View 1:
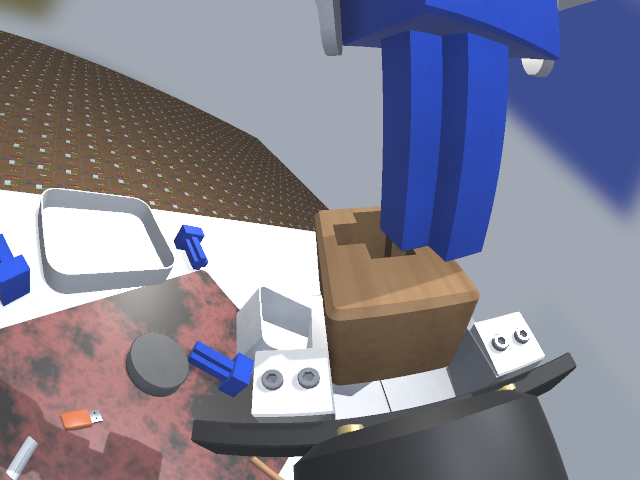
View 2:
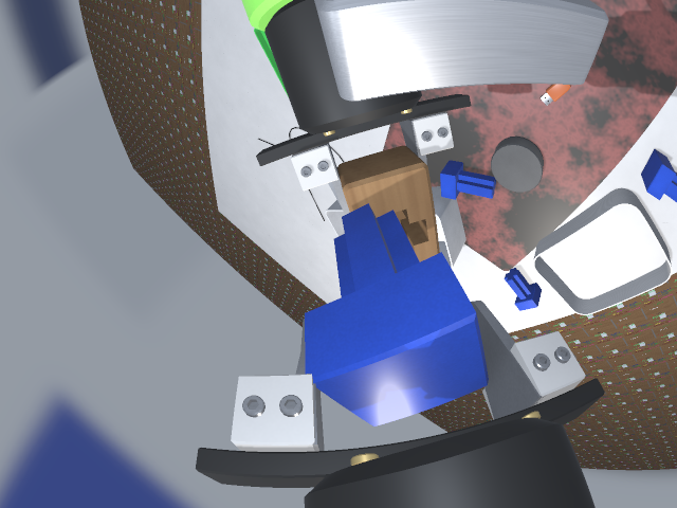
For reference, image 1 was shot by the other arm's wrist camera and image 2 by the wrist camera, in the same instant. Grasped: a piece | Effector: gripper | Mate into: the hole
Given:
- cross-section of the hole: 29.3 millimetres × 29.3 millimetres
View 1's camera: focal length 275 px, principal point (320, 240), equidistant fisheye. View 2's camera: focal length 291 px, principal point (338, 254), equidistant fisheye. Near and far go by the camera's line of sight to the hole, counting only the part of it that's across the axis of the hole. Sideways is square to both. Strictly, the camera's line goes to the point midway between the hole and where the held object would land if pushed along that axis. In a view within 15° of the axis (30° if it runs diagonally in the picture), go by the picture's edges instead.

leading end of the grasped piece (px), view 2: (368, 233)
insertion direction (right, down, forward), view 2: [-0.08, -0.58, 0.81]
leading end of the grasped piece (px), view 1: (432, 233)
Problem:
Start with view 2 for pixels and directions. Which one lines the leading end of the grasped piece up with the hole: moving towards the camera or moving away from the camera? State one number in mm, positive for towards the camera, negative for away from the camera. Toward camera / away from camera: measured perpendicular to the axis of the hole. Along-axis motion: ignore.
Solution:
-11
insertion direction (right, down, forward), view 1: [0.05, 0.86, 0.51]
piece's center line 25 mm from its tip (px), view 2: (379, 268)
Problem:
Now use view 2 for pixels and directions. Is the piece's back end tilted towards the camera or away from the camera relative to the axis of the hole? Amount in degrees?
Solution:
0.3 deg away
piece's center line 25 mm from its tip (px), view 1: (443, 148)
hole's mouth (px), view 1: (380, 230)
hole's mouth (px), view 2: (398, 238)
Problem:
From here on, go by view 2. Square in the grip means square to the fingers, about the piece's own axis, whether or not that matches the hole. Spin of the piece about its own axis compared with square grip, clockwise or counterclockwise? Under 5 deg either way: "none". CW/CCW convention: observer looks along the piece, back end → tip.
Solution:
counterclockwise
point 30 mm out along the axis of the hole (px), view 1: (384, 134)
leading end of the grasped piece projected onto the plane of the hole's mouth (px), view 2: (367, 229)
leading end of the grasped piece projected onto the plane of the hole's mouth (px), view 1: (431, 243)
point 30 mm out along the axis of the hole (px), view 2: (416, 279)
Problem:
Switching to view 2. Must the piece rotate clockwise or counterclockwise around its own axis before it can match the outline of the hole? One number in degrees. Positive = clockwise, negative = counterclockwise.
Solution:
10.7
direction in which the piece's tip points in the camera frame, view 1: [0.05, 0.86, 0.51]
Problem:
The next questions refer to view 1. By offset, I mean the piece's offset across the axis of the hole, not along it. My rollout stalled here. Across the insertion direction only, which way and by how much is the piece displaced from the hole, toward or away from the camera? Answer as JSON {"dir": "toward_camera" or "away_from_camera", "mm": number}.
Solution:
{"dir": "toward_camera", "mm": 4}
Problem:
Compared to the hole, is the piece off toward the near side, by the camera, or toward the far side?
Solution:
Toward the near side, 4 mm.
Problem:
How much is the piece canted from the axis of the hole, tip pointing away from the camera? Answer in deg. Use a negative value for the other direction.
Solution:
-0.2
